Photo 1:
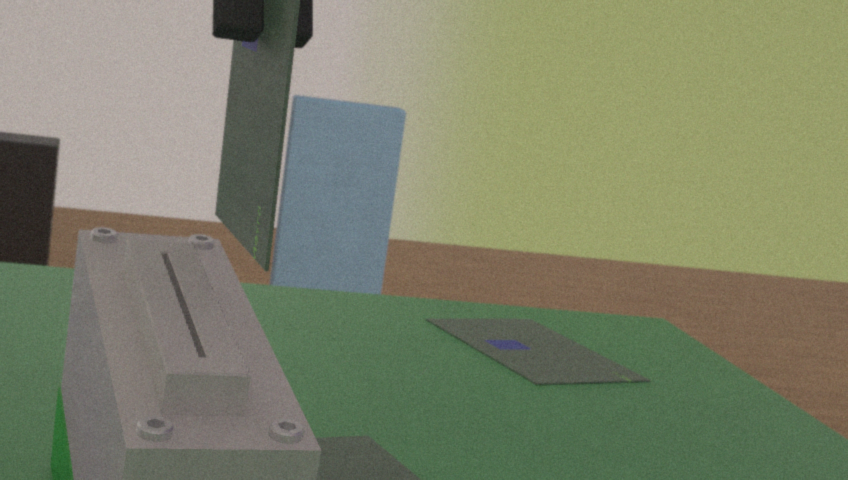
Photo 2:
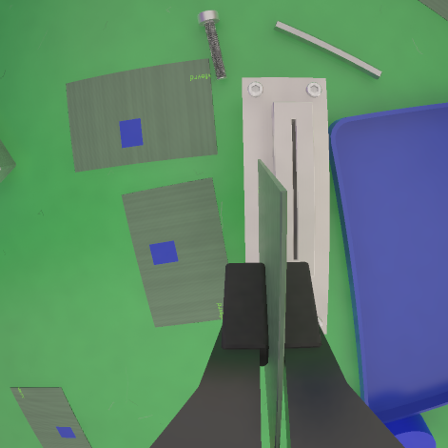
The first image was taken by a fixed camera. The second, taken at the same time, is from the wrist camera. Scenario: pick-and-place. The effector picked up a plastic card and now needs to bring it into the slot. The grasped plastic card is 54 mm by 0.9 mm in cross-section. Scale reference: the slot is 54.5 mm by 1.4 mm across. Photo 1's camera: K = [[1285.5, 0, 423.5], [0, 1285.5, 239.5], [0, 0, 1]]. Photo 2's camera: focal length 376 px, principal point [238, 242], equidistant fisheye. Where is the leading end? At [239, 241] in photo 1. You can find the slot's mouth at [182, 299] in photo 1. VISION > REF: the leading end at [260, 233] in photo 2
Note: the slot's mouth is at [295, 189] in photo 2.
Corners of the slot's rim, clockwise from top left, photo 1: [162, 253], [168, 253], [206, 354], [198, 354]
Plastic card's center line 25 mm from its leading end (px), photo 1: [251, 128]
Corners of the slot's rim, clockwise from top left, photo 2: [291, 121], [295, 121], [297, 257], [293, 257]
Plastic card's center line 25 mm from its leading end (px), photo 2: [263, 254]
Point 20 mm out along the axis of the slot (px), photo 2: [302, 189]
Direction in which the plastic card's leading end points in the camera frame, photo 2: [0.02, -0.26, 0.96]
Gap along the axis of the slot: 8 mm
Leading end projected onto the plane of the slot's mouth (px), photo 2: [259, 231]
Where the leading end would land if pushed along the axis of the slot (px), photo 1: [234, 274]

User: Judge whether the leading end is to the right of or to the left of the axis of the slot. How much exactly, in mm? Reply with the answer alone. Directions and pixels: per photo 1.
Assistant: 10 mm right

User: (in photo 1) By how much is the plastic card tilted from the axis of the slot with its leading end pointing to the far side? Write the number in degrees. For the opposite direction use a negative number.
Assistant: -7

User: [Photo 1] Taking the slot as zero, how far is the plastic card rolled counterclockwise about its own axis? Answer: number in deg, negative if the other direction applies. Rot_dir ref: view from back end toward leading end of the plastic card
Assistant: 0

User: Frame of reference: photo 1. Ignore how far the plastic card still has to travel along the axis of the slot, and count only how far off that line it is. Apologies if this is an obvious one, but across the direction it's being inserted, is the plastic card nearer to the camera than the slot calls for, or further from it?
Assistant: further

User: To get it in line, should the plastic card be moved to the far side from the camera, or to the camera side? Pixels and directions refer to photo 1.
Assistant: To the camera side, 19 mm.
